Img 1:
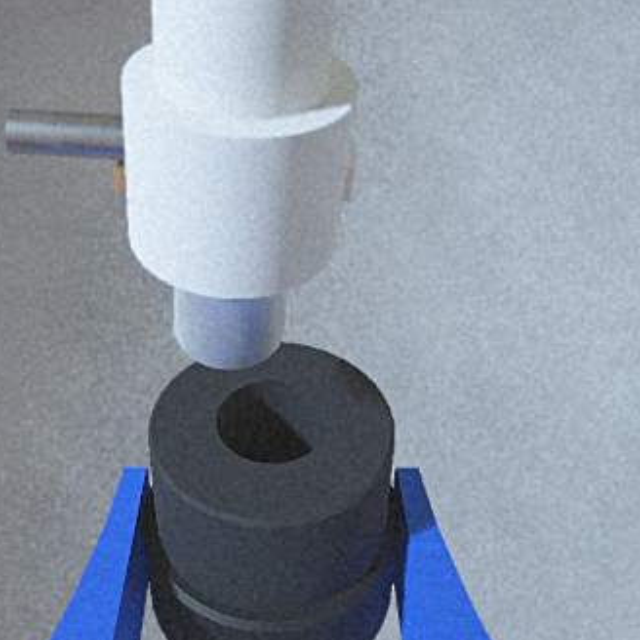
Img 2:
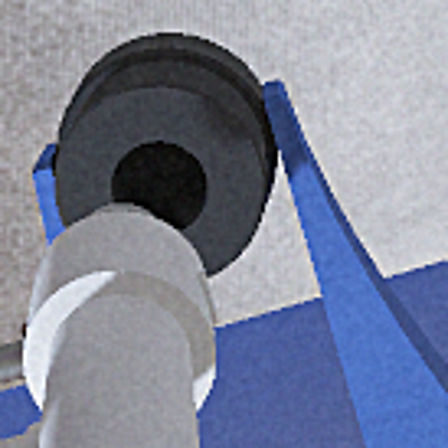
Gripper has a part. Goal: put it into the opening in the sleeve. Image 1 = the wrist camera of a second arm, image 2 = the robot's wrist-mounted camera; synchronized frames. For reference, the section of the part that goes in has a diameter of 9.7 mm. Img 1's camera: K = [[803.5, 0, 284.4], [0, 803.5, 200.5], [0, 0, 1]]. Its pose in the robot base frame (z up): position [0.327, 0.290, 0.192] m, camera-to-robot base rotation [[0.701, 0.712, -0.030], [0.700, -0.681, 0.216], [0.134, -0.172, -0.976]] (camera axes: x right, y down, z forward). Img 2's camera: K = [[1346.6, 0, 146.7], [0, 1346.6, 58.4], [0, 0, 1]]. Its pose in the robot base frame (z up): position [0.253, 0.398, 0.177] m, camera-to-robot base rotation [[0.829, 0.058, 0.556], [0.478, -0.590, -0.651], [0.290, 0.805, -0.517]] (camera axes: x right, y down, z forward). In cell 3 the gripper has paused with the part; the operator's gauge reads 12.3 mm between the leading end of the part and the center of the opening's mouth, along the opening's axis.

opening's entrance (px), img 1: (272, 419)
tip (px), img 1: (229, 331)
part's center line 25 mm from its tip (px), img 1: (241, 79)
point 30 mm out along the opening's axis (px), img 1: (273, 147)
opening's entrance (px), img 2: (159, 188)
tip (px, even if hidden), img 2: (121, 245)
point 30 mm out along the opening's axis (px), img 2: (139, 284)
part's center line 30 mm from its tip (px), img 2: (119, 387)
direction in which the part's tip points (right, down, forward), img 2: [-0.01, -0.26, 0.97]
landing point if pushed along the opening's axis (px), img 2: (130, 208)
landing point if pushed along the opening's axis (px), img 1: (232, 430)

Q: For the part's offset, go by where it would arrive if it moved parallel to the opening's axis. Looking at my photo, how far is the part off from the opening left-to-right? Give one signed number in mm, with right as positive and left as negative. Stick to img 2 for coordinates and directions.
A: -3 mm

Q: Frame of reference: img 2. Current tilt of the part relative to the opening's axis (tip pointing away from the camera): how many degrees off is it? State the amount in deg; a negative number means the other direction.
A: -2

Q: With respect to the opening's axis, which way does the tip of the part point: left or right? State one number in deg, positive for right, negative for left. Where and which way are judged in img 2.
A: -6
